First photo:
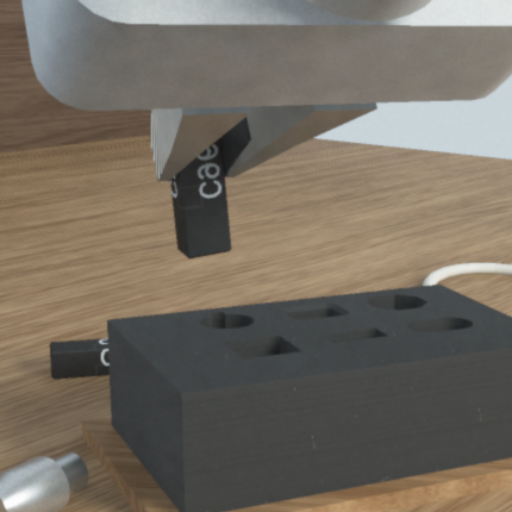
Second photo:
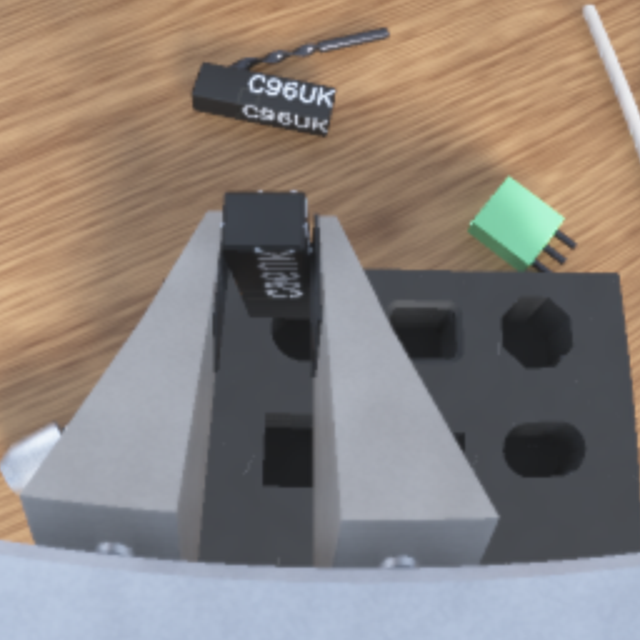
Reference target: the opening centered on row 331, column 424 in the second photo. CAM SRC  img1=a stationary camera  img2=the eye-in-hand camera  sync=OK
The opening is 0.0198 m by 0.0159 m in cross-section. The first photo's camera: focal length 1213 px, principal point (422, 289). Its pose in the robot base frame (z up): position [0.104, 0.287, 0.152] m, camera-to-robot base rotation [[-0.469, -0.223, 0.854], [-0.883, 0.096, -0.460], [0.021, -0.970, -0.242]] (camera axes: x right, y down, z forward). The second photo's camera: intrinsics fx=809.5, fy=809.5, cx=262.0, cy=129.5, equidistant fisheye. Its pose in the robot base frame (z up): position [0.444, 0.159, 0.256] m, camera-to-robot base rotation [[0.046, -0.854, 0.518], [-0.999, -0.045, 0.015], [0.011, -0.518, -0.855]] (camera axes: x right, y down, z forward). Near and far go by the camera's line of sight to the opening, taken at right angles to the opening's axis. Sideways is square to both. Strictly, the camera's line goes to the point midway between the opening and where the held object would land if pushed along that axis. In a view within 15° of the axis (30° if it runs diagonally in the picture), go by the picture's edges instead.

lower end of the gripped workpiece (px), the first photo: (204, 251)
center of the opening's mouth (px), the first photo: (315, 311)
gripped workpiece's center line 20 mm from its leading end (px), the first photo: (199, 197)
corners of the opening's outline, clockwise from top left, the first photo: (282, 309), (330, 303), (347, 313), (298, 319)
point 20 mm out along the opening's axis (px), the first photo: (314, 259)
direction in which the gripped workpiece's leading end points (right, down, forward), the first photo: [0.03, 0.94, 0.34]
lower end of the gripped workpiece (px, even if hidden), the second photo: (281, 295)
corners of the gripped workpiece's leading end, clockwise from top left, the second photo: (254, 275), (311, 275), (310, 315), (252, 314)
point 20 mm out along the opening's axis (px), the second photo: (439, 309)
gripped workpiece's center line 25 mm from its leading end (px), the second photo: (274, 265)
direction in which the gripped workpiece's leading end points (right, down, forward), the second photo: [0.09, 0.46, 0.88]
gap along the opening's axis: 26.7 mm
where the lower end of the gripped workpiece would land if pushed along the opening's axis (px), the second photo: (278, 326)
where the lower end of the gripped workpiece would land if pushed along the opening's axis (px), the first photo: (206, 323)
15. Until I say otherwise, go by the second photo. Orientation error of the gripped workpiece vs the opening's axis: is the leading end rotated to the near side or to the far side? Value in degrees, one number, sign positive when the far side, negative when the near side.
5
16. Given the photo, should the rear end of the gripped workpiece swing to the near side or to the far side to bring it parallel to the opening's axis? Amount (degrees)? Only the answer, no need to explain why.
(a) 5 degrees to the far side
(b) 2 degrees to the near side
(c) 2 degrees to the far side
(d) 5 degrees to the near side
a
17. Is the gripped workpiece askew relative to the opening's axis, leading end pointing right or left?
right
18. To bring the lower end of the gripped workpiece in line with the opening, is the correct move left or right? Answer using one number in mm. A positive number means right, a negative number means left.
40.1
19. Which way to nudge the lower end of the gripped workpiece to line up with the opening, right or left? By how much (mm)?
40.1 mm right
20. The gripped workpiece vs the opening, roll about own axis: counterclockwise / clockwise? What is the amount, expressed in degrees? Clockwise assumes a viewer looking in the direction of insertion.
0 degrees
